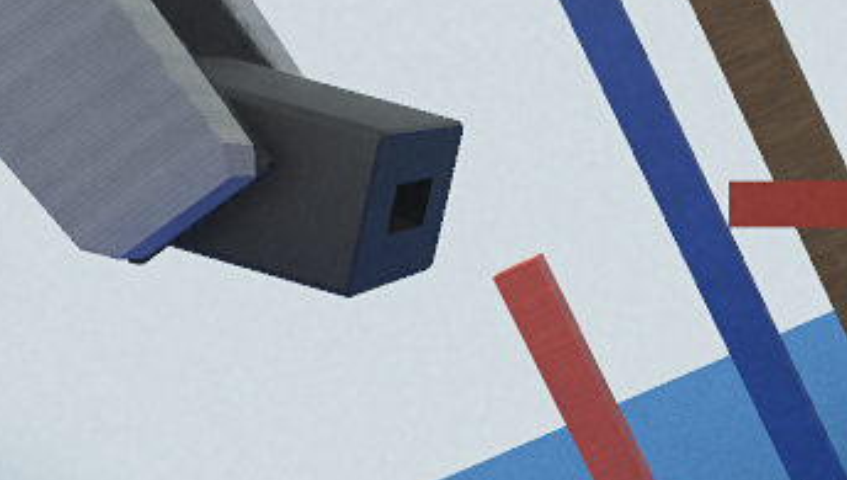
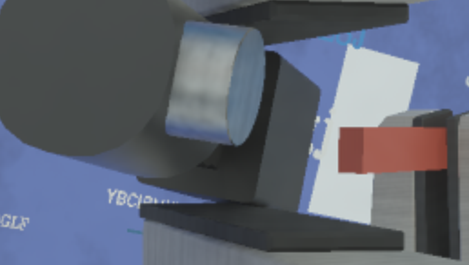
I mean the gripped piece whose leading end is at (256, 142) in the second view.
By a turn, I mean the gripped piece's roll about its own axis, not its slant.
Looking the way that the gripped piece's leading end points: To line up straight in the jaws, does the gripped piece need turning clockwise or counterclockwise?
Counterclockwise
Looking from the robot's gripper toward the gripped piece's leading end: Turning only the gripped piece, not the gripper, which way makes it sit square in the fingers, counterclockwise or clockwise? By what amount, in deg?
Counterclockwise, 8°
